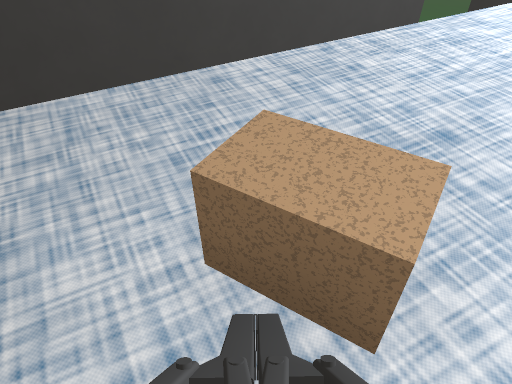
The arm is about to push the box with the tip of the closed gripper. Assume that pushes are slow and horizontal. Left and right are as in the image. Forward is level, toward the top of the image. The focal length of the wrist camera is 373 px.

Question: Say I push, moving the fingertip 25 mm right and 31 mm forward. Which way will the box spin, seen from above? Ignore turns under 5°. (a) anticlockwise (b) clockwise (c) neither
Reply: a
